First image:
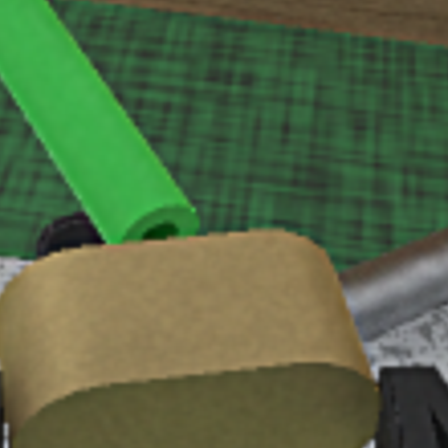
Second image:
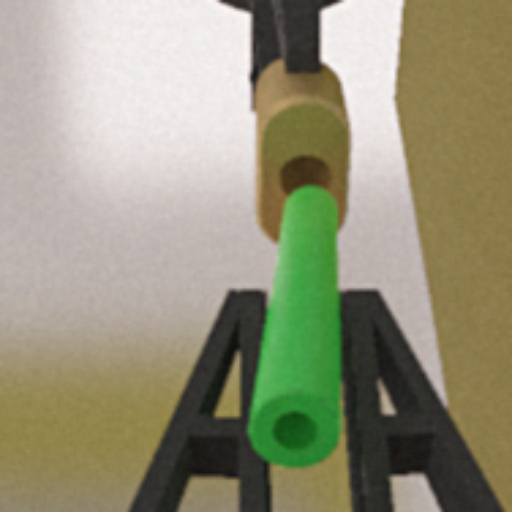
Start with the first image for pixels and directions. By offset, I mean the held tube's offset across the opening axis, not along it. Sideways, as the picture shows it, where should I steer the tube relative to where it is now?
Further left
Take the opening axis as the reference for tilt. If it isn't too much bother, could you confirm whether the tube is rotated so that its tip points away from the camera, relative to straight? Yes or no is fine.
Yes
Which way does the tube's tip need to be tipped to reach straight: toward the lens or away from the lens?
Toward the lens, by 8°.
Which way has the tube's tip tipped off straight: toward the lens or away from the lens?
Away from the lens, by 8°.
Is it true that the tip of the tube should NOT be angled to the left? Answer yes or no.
no
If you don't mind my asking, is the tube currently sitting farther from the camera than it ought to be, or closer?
farther
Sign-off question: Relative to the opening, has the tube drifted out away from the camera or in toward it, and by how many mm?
Out away from the camera, 1 mm
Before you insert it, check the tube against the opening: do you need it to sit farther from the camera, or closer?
Closer
